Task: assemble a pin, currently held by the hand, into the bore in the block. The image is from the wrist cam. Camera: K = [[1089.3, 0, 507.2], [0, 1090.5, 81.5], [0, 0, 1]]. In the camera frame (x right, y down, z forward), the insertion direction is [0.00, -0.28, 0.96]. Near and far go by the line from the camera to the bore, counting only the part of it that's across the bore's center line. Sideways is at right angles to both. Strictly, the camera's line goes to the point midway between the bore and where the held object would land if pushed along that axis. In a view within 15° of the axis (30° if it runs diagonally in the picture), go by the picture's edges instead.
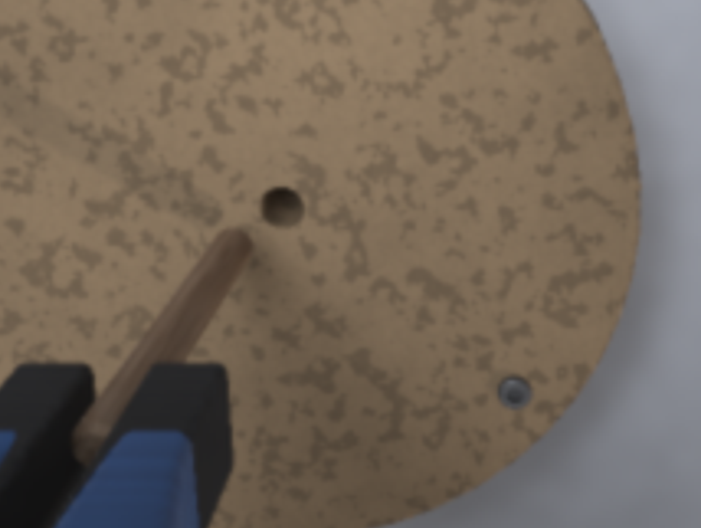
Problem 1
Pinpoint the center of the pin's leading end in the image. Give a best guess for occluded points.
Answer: [235, 243]
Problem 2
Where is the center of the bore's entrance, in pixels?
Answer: [282, 207]
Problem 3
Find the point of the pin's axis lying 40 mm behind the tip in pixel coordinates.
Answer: [106, 433]
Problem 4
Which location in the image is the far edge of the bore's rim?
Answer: [272, 225]
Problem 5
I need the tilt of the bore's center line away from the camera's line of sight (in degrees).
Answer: 25°
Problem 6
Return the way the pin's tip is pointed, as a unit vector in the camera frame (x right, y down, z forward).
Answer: [0.06, -0.29, 0.95]
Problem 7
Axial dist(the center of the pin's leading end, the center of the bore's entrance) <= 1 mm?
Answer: No
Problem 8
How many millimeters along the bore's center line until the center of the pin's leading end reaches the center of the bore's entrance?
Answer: 3.0 mm
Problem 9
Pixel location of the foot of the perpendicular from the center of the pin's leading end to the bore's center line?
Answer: [277, 217]
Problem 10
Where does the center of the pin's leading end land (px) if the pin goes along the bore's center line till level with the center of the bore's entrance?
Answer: [241, 234]
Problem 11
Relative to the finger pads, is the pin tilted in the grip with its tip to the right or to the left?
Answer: Right
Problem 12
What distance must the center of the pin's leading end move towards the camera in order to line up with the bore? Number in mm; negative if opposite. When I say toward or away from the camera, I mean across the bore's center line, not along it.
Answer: 5.9
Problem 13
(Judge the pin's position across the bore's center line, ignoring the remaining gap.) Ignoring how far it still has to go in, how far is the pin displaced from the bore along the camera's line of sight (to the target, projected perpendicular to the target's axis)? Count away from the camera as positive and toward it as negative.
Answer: +5.9 mm
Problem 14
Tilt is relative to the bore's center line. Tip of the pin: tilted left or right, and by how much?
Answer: Right by 2°
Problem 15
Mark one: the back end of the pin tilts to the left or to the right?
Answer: left
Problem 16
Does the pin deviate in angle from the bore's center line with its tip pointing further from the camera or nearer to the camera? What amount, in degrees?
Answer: Nearer, 2°
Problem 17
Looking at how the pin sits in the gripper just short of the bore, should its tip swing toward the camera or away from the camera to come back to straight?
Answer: Its tip should swing 2° away from the camera.
